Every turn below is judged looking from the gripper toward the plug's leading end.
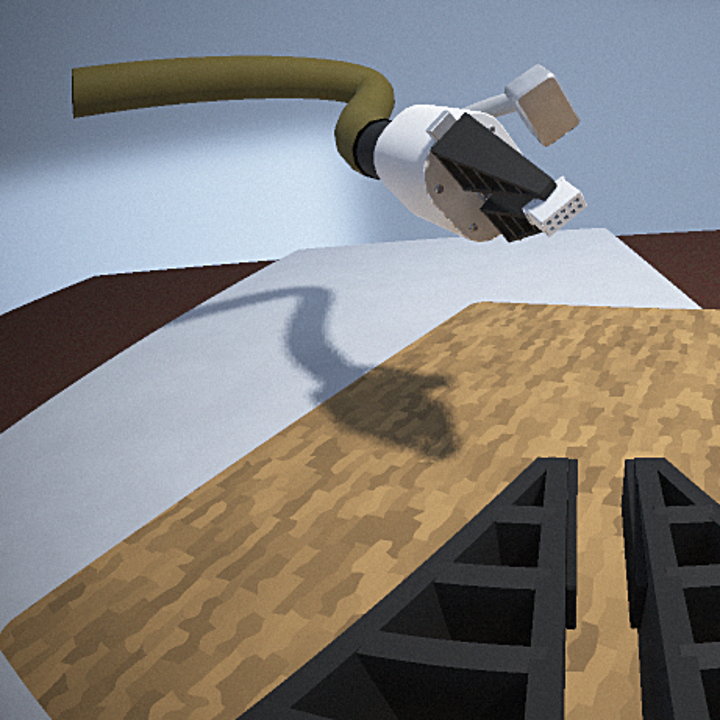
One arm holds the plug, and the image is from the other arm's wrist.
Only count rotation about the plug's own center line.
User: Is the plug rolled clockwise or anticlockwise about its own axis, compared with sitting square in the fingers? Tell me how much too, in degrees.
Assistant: 4.6° anticlockwise
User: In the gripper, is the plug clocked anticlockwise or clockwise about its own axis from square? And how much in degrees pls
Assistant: 4.6° anticlockwise
